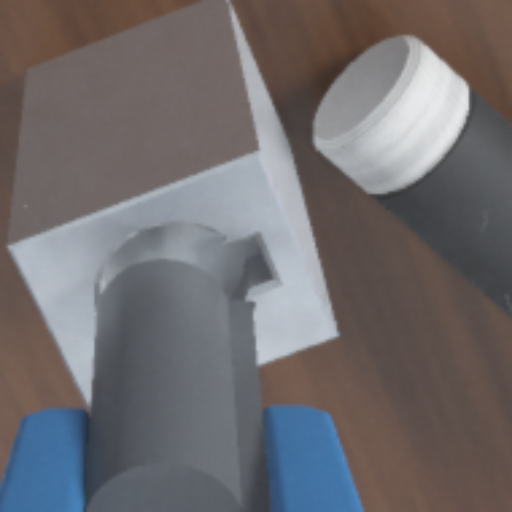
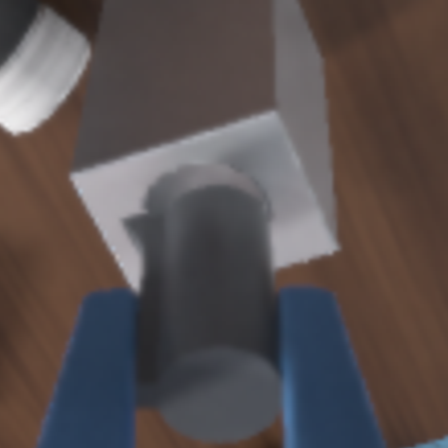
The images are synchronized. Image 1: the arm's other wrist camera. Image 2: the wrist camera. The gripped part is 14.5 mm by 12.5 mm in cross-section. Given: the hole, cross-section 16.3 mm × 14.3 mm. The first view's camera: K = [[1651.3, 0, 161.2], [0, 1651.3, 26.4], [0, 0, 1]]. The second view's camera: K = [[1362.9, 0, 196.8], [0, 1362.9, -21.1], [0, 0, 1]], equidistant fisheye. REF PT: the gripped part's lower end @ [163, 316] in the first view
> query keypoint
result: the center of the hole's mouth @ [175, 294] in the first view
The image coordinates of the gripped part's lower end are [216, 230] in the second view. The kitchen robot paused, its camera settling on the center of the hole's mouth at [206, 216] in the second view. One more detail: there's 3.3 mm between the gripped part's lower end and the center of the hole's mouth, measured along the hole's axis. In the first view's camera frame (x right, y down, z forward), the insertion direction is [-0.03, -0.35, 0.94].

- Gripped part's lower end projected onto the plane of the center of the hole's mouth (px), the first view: [162, 298]
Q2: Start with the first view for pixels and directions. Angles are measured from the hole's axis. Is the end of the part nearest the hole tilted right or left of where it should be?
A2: right
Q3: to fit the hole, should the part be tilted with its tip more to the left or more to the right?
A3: left
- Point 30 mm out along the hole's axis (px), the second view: [197, 397]
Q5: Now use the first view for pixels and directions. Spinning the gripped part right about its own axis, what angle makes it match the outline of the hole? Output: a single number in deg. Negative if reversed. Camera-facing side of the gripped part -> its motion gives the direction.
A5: -21
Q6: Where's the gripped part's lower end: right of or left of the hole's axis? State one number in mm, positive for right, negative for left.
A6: -1
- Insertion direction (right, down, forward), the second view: [0.03, -0.46, 0.89]
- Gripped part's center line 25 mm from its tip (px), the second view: [219, 371]
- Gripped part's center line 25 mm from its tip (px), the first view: [163, 495]
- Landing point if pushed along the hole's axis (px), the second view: [217, 213]
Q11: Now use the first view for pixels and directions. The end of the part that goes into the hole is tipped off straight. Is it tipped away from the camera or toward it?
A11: toward
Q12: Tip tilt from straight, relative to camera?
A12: 3° toward the camera.
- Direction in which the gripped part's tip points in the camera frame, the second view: [0.00, -0.40, 0.91]
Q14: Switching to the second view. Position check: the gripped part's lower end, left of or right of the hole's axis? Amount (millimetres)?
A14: Right, 1 mm
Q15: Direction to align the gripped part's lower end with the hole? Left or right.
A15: Left
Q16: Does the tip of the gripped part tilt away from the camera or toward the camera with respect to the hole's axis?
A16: Away
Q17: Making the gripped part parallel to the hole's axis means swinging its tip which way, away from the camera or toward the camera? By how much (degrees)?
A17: Toward, 4°
